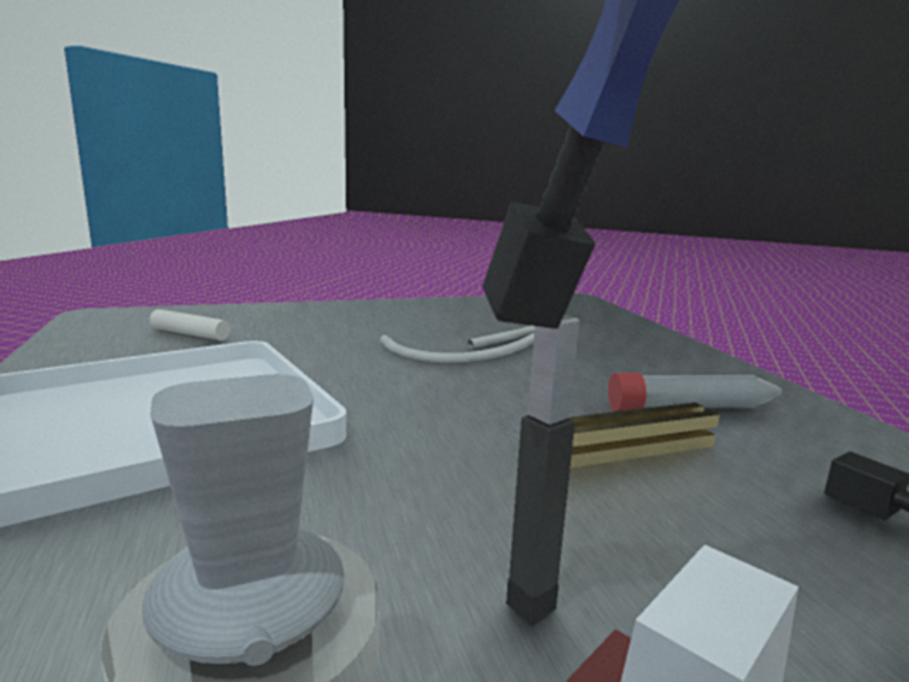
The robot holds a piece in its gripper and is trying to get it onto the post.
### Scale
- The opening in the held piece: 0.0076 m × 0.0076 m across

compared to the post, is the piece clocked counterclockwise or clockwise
clockwise

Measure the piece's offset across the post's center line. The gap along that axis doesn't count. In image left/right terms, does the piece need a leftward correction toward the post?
No

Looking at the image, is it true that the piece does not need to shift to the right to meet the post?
No

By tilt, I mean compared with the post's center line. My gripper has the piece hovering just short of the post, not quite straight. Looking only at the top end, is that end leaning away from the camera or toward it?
Toward the camera.

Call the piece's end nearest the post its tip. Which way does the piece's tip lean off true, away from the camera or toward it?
Away

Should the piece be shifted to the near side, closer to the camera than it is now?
No

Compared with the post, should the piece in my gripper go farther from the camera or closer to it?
It should go farther from the camera.

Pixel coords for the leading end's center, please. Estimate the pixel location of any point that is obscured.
x=519, y=307

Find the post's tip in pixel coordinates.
x=557, y=316

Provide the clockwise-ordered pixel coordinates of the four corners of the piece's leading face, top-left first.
x=480, y=285, x=539, y=294, x=559, y=330, x=496, y=322

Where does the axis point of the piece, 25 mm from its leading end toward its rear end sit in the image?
x=560, y=203

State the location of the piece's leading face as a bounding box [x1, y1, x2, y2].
[480, 285, 559, 330]

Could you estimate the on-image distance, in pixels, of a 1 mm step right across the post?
4.3

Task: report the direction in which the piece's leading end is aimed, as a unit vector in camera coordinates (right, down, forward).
[-0.27, 0.80, 0.53]

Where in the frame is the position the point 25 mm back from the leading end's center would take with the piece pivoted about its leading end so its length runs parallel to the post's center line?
x=527, y=191

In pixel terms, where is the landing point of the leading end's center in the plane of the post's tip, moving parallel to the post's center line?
x=518, y=322
